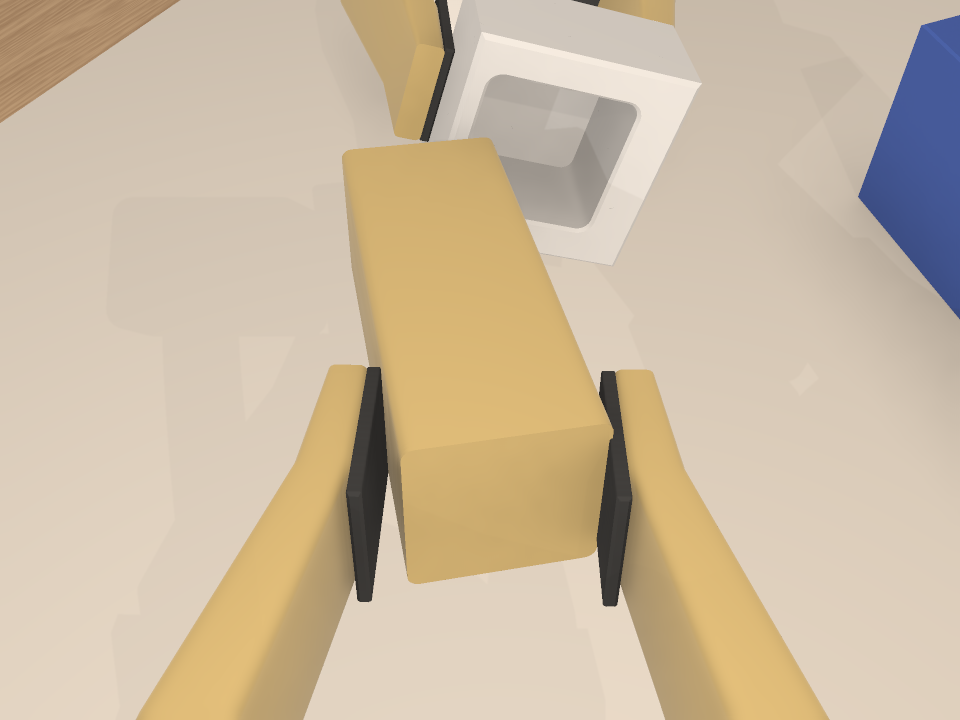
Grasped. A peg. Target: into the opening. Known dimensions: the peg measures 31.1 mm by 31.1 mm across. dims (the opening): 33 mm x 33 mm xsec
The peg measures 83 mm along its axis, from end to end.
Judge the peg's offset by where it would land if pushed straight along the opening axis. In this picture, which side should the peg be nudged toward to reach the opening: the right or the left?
It should be nudged toward the right.
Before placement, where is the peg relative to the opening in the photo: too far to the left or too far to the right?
It's too far to the left.
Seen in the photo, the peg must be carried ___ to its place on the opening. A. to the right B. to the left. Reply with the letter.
A
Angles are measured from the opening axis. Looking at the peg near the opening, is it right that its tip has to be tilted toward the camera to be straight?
Yes
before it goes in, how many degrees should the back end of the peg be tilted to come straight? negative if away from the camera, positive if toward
-1.8°
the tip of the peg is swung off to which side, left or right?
left
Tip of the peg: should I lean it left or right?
Right.
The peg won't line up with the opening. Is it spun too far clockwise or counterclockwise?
It's spun 15.3° too far counterclockwise.
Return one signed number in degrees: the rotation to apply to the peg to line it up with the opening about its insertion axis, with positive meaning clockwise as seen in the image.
15.3
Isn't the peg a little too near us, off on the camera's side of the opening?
No
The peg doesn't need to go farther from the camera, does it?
No, it doesn't.
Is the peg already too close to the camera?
No
